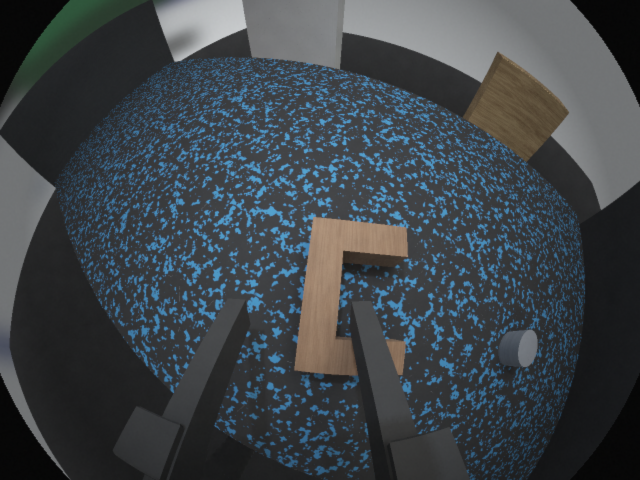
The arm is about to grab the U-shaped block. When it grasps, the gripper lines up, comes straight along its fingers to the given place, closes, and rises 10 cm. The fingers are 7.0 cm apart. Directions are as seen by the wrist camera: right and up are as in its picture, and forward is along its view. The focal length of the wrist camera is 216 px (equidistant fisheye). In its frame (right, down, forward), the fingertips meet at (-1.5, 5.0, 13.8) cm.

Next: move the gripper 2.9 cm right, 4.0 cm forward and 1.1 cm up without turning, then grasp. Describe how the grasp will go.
It's held firmly, and lifts cleanly.

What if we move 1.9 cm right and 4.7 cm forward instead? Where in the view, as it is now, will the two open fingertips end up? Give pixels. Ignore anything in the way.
(285, 296) and (364, 295)

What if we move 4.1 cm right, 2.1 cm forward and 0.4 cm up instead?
(308, 300) and (397, 297)

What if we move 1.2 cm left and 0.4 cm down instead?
(232, 316) and (331, 320)

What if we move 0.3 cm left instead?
(244, 311) and (346, 314)

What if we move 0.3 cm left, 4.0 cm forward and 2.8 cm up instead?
(258, 265) and (340, 266)

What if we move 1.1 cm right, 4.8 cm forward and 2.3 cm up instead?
(275, 270) and (355, 270)

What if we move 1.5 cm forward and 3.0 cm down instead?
(257, 340) and (346, 342)
